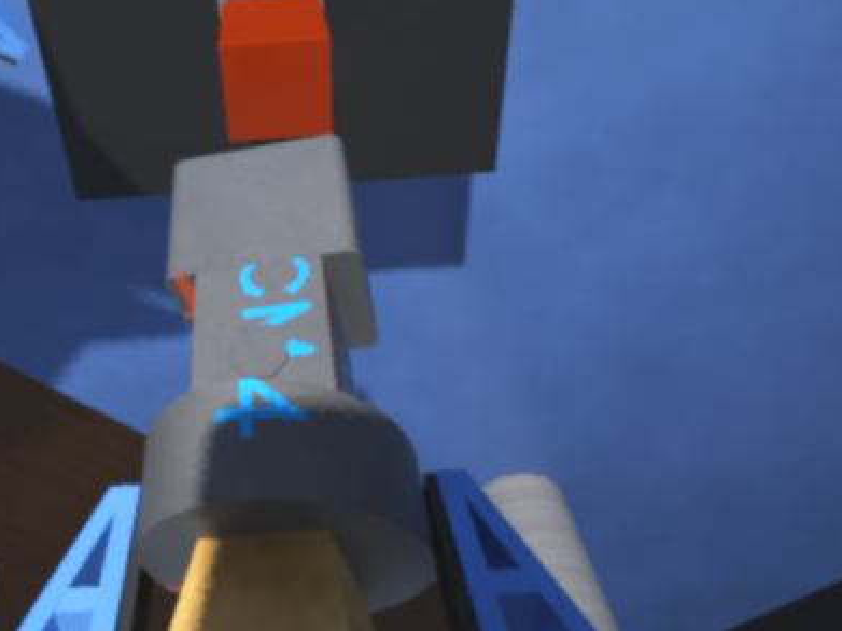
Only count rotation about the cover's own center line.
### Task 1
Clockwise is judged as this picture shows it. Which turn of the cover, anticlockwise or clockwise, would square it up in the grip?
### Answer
Clockwise

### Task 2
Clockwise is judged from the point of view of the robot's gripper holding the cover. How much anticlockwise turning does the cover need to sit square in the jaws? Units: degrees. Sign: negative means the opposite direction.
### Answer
-9

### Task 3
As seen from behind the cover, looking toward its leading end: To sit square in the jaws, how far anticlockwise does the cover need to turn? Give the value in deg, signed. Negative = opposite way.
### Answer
-9
